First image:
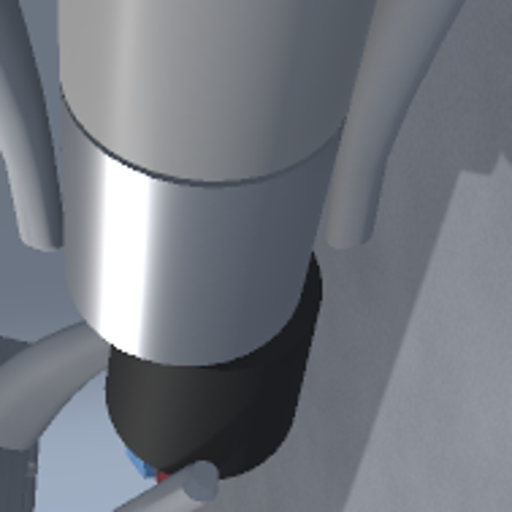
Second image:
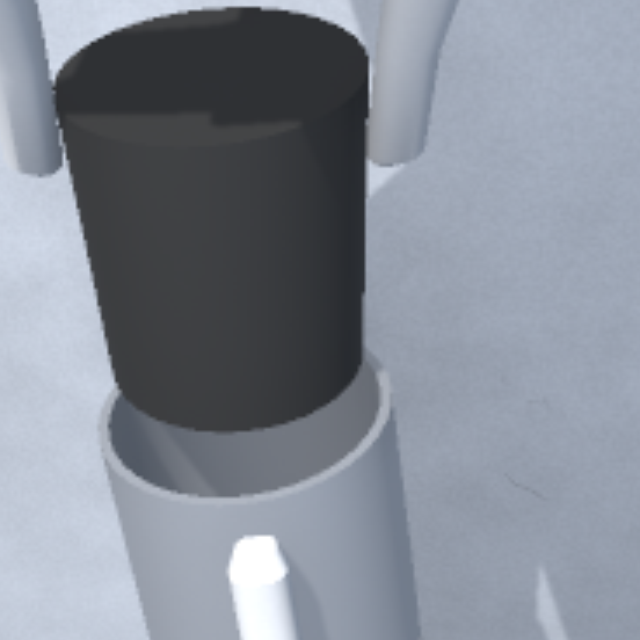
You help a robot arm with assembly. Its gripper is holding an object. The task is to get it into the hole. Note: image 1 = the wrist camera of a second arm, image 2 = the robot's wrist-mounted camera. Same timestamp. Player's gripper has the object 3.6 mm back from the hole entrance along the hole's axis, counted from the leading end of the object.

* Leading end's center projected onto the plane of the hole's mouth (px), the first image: (223, 266)
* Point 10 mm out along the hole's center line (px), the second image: (230, 338)
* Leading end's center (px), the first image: (221, 280)

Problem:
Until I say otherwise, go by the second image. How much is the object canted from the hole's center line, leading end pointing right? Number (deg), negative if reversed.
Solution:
-4
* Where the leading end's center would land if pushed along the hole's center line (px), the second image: (241, 377)
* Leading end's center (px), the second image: (237, 354)
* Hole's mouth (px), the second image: (243, 406)
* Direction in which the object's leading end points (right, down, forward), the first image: [0.04, -0.47, -0.88]

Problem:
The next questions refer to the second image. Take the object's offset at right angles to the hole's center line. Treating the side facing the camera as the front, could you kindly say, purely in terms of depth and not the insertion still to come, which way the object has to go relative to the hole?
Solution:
Toward the front
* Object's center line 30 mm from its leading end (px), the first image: (204, 371)
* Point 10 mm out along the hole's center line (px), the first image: (180, 302)
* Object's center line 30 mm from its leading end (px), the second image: (215, 134)
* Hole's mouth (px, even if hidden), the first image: (184, 264)
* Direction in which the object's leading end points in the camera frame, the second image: [0.10, 0.82, 0.56]
